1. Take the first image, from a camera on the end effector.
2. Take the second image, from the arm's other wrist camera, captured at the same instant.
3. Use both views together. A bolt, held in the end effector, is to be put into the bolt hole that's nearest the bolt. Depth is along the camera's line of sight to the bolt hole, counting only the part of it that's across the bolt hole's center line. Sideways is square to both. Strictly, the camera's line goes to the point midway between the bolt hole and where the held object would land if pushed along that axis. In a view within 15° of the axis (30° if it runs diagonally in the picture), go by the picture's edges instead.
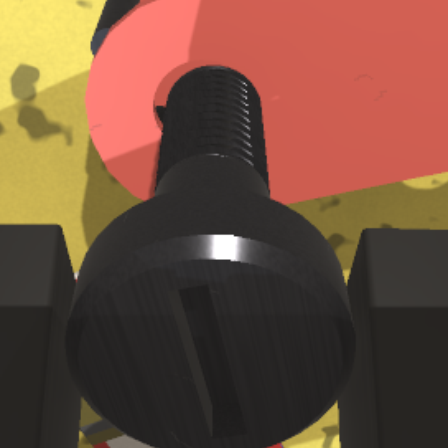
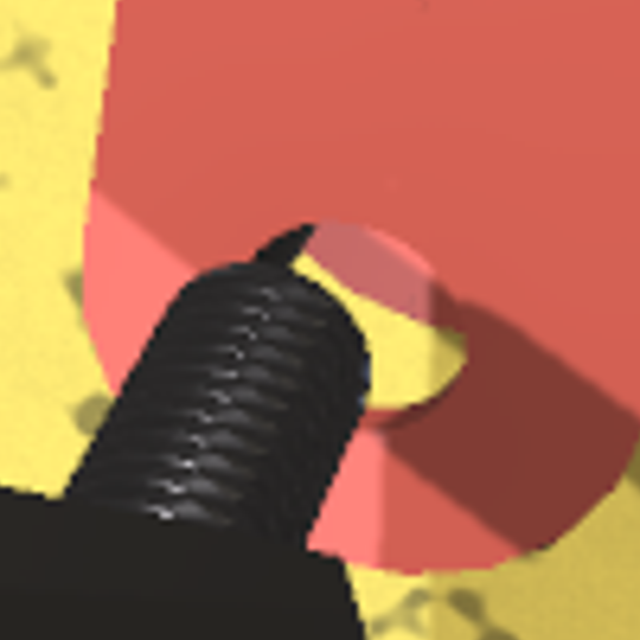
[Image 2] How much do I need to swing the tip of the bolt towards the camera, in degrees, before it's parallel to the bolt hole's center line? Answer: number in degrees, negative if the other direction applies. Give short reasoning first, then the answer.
Tip at [267, 353]
10 mm back along its center line: [214, 460]
If it were straight, that would be at [208, 453]
The difference has a component of 2.7 px farther from the camera
At about 16.14 px/mm, that's 2.7 / 16.14 = 0.2 mm
Its rear end leans asin(0.2 / 10) = 1° that way, so its tip points closer to the camera
Answer: -1
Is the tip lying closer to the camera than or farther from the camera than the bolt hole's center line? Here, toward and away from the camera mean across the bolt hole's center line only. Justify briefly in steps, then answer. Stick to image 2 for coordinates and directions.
Image 2: tip at [267, 353], bolt hole at [347, 328]
Image 1: tip at [213, 107], bolt hole at [203, 106]
Let g be the gap along the axis, d the offset away from image 2's camera, and s the offset to the right in image 2
s ≈ -3.1 mm
In image 2 it looks 3.3 mm out along the axis: 0.56 g + 0.83 d + 0.01 s = 3.3
In image 1 it looks 1.2 mm across the axis (right is positive): -1.0 d - 0.04 s = 1.2
Solving: g = 7.5 mm, d = -1.1 mm
Answer: closer
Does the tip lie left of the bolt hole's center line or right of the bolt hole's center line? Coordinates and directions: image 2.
left
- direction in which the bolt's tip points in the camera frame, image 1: [0.00, -0.61, 0.79]
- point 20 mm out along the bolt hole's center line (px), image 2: [238, 527]
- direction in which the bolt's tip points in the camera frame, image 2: [0.32, -0.39, 0.86]
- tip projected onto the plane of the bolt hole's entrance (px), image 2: [307, 285]
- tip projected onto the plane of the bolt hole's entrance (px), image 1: [212, 85]
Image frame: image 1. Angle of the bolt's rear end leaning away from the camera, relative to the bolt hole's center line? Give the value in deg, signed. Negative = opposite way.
2
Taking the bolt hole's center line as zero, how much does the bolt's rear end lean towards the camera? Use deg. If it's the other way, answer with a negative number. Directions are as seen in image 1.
-2
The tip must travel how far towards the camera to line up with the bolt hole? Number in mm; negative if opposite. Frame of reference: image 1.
-3.0
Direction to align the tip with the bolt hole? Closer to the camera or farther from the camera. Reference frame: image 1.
farther
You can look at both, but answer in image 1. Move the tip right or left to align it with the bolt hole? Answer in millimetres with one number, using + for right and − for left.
-1.3
